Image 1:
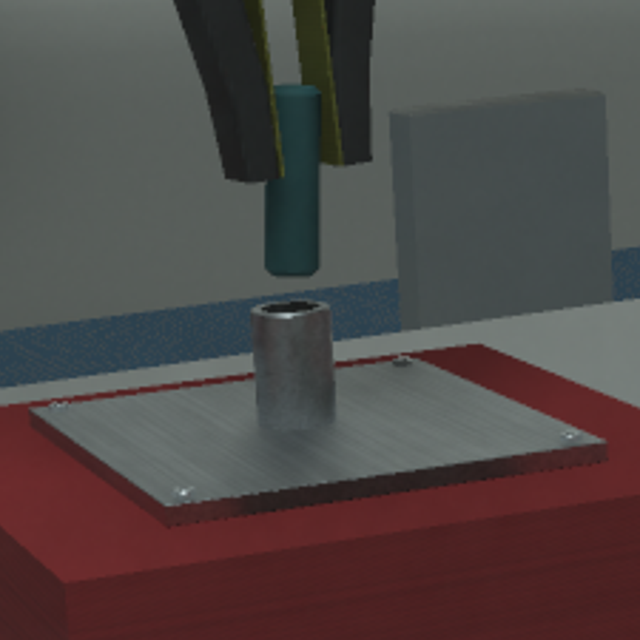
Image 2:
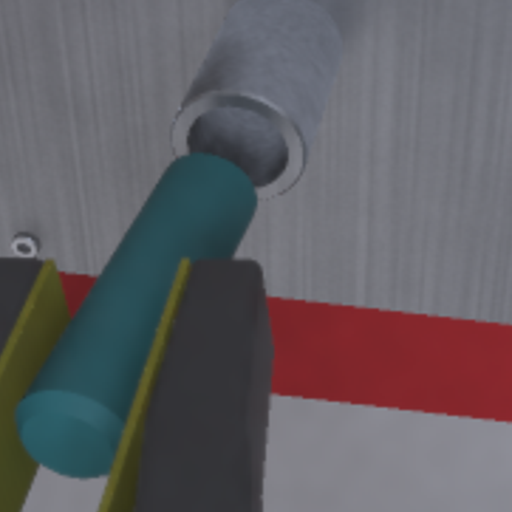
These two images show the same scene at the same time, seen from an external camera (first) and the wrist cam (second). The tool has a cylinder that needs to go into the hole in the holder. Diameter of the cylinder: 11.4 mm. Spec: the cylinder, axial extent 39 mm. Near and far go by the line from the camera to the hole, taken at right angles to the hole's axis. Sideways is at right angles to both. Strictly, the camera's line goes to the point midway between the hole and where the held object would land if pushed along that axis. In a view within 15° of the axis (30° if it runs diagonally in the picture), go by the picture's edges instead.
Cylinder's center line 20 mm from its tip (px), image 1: [292, 179]
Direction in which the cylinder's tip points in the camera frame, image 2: [0.14, -0.53, 0.84]
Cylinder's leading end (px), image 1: [292, 274]
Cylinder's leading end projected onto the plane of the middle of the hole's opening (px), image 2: [228, 151]
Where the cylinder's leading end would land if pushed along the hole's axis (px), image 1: [294, 306]
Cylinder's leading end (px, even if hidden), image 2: [213, 186]
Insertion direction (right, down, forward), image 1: [0.05, 0.97, 0.25]
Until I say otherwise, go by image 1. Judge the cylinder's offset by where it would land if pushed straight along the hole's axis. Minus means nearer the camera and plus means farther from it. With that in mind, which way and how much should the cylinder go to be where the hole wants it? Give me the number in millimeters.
-1.0 mm
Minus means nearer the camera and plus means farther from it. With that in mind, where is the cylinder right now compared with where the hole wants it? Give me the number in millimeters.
+1.0 mm
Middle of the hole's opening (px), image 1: [290, 307]
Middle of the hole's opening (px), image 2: [237, 148]
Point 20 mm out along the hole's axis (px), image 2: [190, 259]
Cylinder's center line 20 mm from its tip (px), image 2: [148, 302]
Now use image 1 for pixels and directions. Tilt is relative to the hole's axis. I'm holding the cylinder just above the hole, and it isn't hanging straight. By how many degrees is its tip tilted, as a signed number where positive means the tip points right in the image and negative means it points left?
-4°
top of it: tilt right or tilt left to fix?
left
